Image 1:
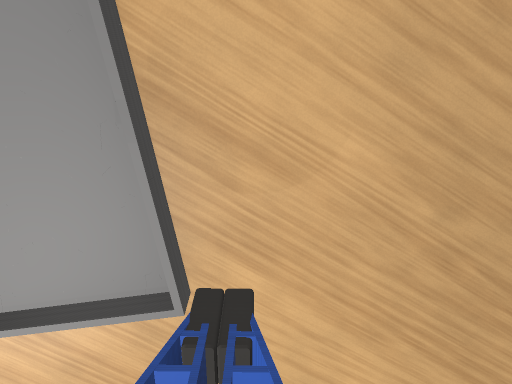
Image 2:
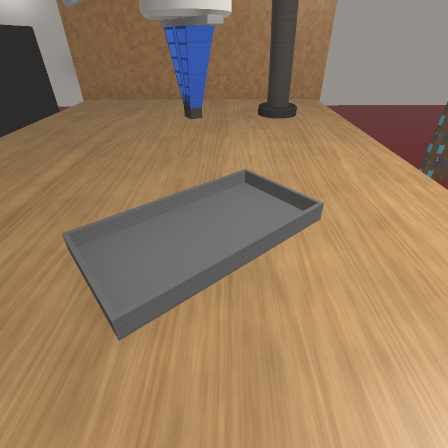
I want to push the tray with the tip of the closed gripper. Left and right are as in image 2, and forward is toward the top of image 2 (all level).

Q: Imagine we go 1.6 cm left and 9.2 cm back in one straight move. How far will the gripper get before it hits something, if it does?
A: All the way
